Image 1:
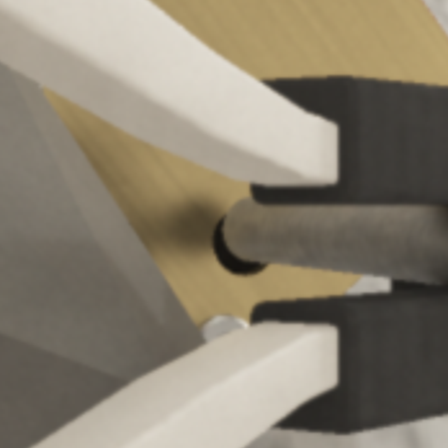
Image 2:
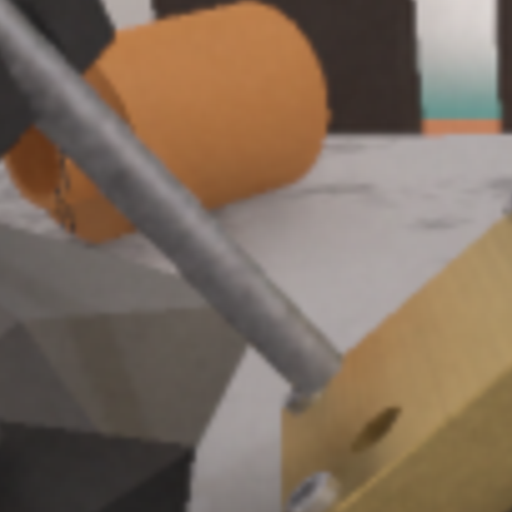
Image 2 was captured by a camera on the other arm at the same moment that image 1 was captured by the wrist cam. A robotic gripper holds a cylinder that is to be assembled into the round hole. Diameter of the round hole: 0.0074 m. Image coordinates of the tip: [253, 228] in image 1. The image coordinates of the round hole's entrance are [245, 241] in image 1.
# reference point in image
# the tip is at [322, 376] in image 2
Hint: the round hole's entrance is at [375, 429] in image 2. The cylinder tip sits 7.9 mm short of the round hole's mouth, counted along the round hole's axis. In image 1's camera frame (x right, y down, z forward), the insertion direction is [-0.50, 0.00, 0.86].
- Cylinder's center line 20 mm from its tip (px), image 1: [339, 235]
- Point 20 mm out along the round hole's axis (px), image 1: [321, 246]
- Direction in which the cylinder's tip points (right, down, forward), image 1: [-0.53, -0.02, 0.85]
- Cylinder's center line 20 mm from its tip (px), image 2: [194, 243]
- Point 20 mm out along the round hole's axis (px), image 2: [250, 299]
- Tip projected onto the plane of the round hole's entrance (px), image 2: [369, 425]
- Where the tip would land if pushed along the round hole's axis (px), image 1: [226, 227]

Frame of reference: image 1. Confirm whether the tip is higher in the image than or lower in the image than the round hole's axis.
Higher

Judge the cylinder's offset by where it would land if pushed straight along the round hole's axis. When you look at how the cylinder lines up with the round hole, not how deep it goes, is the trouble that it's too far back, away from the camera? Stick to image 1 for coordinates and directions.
No

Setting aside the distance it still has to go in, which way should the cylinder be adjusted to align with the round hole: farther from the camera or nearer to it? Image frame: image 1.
Farther

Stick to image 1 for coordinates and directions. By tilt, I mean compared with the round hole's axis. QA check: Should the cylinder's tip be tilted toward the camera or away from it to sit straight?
The tip should be tilted 2° away from the camera.

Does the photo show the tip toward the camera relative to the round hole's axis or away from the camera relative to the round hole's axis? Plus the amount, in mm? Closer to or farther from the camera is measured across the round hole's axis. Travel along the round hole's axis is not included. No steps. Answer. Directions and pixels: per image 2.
2.6 mm away
